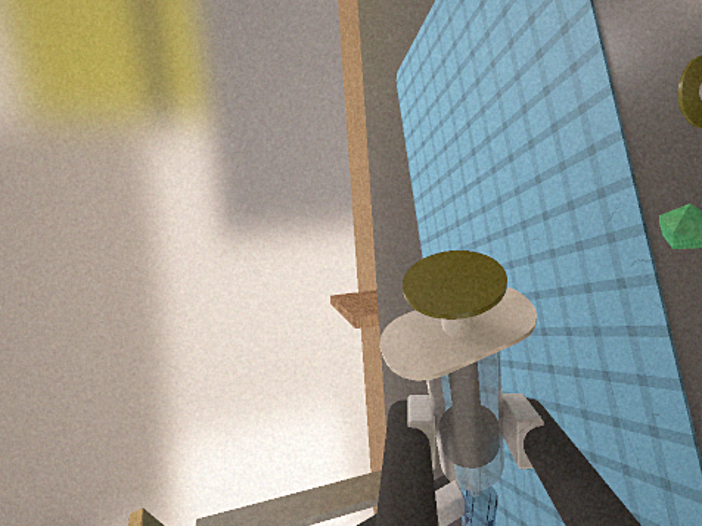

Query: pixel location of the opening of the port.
(481, 496)

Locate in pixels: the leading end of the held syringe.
(475, 491)

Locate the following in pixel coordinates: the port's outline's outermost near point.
(481, 504)

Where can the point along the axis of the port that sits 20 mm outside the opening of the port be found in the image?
(485, 460)

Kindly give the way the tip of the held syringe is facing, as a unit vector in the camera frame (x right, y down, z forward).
[0.14, 0.84, 0.52]

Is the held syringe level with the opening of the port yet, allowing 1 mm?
yes

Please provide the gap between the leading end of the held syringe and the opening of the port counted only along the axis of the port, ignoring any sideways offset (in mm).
0.4 mm

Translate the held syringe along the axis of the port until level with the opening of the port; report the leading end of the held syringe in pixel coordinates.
(475, 491)

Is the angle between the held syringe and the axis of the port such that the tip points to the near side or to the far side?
far side

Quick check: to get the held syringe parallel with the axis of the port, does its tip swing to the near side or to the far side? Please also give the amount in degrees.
near side, 4°

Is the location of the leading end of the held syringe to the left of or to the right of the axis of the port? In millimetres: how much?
left, 2.5 mm

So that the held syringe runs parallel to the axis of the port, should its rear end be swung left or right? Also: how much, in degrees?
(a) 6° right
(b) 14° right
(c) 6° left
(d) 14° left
a

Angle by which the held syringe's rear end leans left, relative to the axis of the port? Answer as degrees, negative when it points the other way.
6
